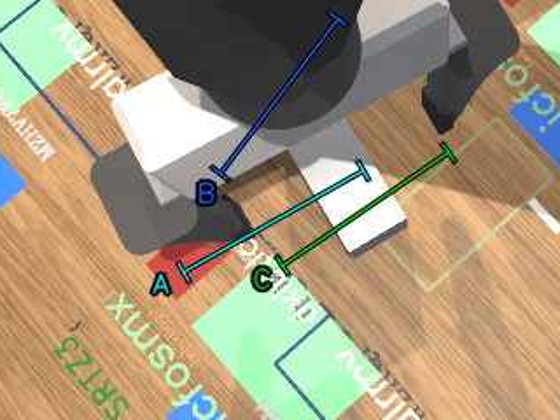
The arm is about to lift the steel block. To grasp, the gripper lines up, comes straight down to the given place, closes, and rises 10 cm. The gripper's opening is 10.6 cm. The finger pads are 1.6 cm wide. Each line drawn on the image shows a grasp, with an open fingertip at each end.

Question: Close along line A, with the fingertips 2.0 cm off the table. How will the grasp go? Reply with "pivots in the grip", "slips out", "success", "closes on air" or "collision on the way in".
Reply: collision on the way in
